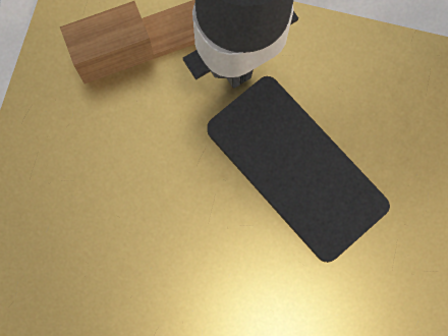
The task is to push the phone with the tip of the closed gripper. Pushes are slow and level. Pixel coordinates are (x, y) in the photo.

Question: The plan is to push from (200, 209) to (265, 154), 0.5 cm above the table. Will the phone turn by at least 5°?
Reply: Yes
